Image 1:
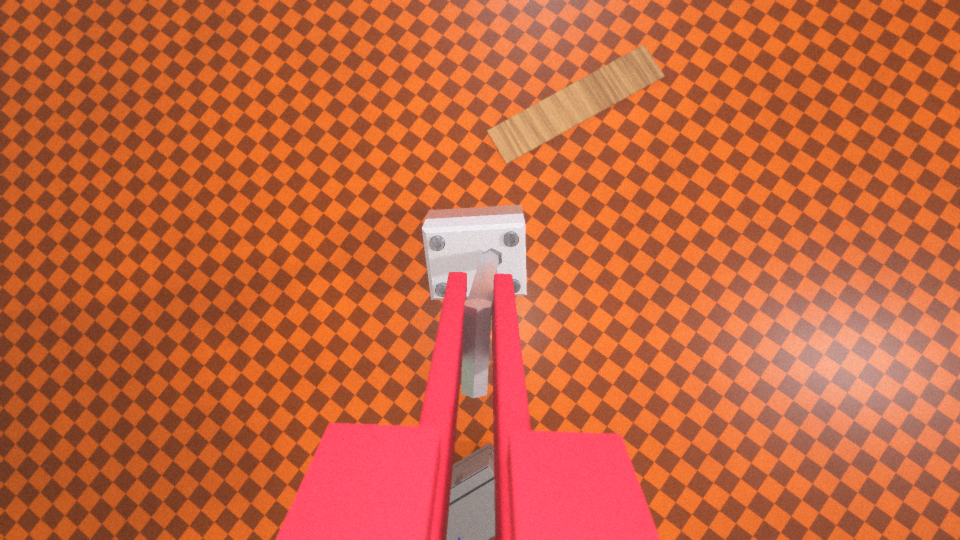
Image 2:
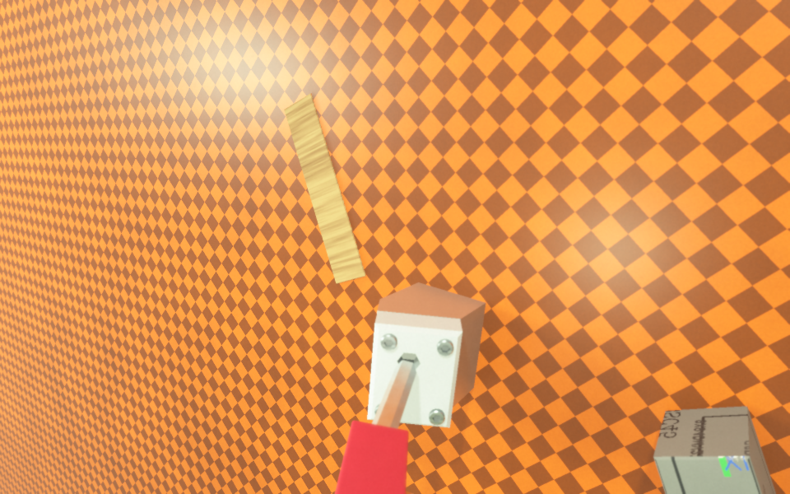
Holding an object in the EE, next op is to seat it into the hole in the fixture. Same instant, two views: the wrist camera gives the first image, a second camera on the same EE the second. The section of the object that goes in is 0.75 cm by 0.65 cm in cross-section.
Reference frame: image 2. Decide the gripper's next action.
Swing the object's rear end 9.5° right and 2.4° towards the camera, pivoting on its tip. Turn it 5.6° counterclockwise, as seen from its rear end. Move the object 1 mm right and 1 mm towards the camera. Then push it straight in.
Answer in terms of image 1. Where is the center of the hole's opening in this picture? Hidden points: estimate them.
(492, 258)
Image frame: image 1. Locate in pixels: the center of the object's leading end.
(489, 259)
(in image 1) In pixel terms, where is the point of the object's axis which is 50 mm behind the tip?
(479, 307)
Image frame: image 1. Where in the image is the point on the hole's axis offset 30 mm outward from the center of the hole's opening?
(493, 295)
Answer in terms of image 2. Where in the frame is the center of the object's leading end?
(406, 368)
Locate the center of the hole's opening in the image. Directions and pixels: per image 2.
(408, 362)
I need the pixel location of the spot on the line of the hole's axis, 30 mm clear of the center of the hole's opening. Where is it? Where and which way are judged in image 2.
(406, 412)
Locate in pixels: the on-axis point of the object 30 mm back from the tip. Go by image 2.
(386, 422)
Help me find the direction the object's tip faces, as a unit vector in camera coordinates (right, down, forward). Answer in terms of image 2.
[0.20, -0.28, 0.94]
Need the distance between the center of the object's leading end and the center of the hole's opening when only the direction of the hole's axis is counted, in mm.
3 mm
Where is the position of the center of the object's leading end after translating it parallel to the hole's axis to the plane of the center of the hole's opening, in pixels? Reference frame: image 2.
(406, 364)
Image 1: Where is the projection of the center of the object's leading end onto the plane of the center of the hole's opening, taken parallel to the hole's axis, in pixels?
(489, 256)
